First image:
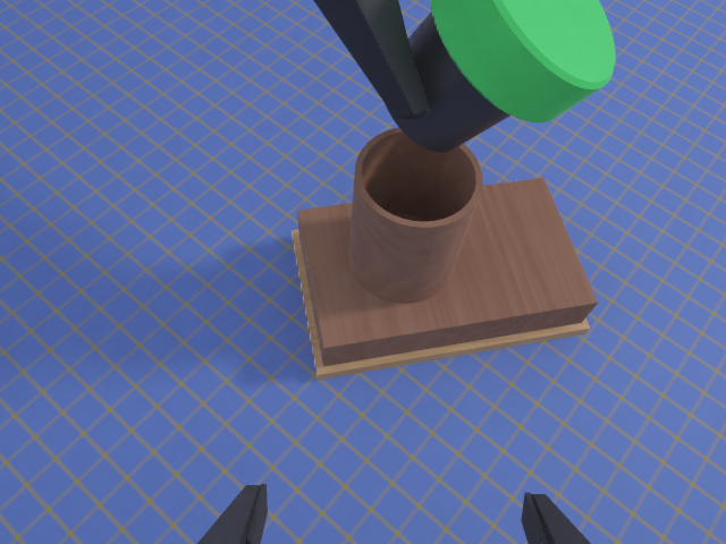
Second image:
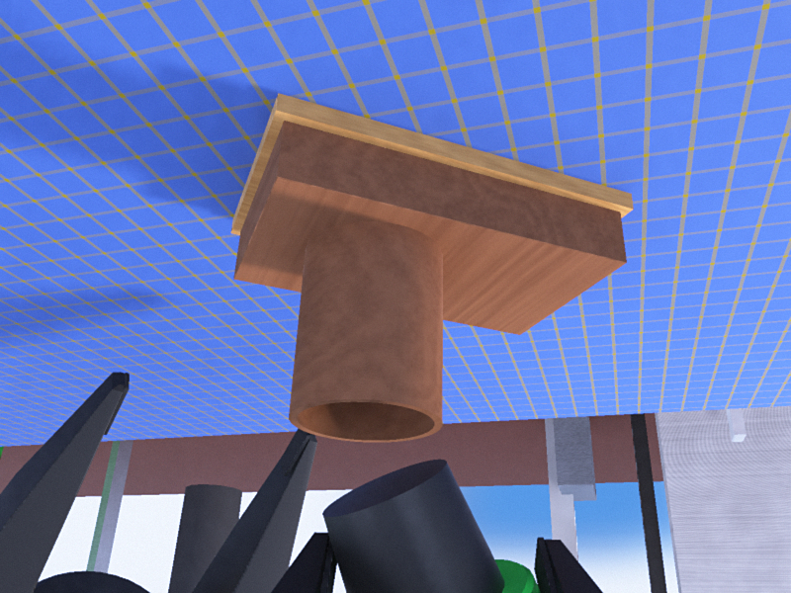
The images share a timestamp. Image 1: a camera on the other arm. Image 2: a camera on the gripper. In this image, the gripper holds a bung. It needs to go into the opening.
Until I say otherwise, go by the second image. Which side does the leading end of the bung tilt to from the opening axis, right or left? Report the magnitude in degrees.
left, 24°
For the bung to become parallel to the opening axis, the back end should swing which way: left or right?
left
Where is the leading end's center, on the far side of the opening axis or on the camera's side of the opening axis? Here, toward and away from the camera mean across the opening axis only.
camera's side
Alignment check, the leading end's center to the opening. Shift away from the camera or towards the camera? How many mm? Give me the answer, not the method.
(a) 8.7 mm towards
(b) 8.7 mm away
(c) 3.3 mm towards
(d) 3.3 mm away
b
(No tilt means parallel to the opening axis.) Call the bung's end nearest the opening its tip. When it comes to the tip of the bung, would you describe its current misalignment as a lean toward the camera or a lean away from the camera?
Toward
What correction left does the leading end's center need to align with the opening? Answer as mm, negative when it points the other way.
4.7
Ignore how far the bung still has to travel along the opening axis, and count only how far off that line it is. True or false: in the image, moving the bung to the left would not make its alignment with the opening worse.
True
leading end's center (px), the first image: (423, 104)
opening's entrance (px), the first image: (418, 174)
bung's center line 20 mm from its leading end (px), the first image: (479, 57)
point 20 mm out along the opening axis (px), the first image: (430, 121)
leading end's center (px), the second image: (384, 486)
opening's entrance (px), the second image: (365, 422)
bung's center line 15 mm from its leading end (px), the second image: (412, 556)
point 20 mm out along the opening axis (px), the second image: (361, 515)
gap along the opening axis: 15.6 mm
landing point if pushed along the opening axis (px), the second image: (387, 412)
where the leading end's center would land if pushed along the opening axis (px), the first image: (415, 145)
